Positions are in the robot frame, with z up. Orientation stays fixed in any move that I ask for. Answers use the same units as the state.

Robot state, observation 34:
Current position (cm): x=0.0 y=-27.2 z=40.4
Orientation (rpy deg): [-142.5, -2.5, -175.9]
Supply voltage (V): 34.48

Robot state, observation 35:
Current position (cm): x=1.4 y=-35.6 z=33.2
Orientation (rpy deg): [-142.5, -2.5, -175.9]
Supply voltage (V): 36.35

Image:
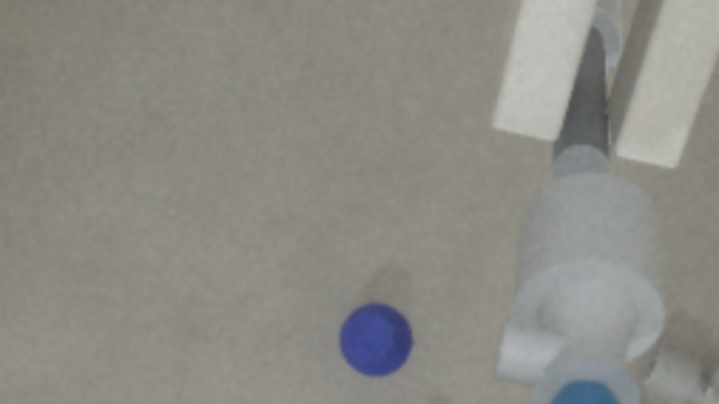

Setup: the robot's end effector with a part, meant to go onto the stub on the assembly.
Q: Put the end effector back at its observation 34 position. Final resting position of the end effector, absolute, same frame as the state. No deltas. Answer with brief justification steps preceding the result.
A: Now at x=1.4 y=-35.6 z=33.2
Move by x=-1.4 y=8.4 z=7.2
x: 1.4 - 1.4 = 0.0
y: -35.6 + 8.4 = -27.2
z: 33.2 + 7.2 = 40.4
=> x=0.0 y=-27.2 z=40.4
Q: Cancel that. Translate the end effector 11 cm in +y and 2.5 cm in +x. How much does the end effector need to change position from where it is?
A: x=2.5 y=11.0 z=0.0
